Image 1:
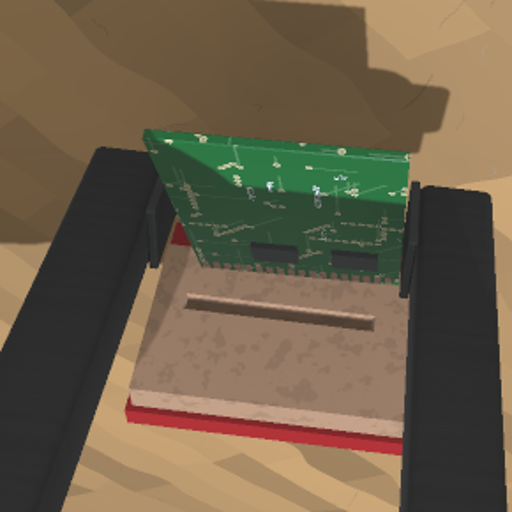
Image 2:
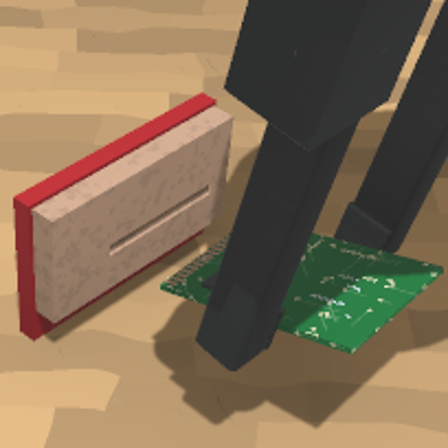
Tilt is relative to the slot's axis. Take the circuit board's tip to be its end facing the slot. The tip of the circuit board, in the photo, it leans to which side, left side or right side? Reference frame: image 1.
right
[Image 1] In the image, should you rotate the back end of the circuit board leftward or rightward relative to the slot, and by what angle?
Rightward, 5°
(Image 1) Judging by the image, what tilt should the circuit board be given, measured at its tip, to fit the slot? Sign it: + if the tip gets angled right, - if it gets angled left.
-5°
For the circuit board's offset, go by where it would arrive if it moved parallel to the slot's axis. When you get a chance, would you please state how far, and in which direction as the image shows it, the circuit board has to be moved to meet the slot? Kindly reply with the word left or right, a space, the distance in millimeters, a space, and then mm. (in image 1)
left 3.8 mm
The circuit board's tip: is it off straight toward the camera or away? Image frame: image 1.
Away, by 14°.
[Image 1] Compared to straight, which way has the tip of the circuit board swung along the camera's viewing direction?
Away from the camera
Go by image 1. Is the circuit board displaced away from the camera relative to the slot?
No
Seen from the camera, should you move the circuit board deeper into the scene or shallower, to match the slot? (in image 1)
Deeper
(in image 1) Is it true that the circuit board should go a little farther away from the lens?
Yes
